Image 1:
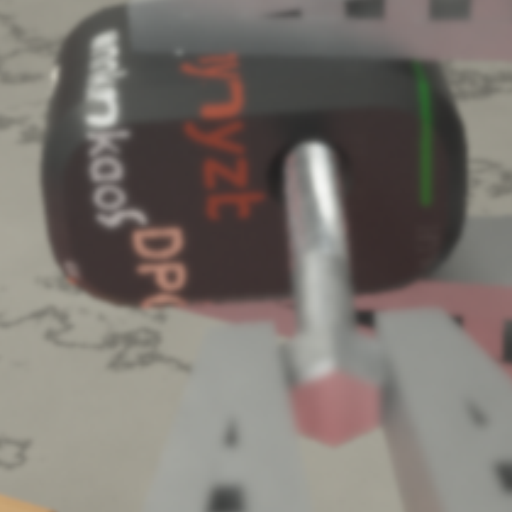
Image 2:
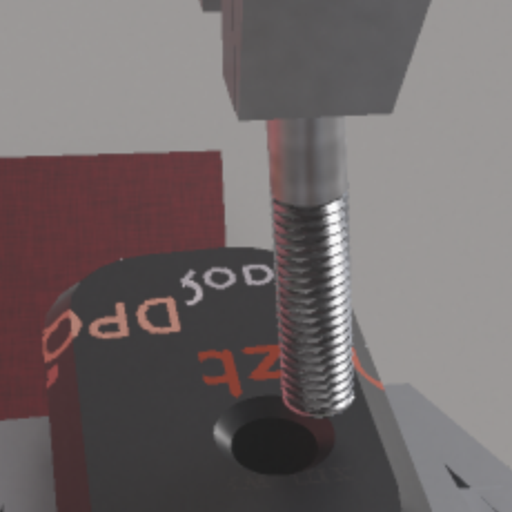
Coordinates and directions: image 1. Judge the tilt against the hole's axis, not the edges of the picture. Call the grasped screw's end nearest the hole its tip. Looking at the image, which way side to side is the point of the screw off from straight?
Right
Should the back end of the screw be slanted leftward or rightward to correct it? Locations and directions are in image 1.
It should be slanted rightward.
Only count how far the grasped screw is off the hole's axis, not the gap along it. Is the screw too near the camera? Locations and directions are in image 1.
Yes
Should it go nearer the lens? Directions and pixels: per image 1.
No
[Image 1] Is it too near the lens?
Yes
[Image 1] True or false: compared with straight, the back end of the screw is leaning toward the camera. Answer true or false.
false
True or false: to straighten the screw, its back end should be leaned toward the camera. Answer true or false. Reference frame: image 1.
true
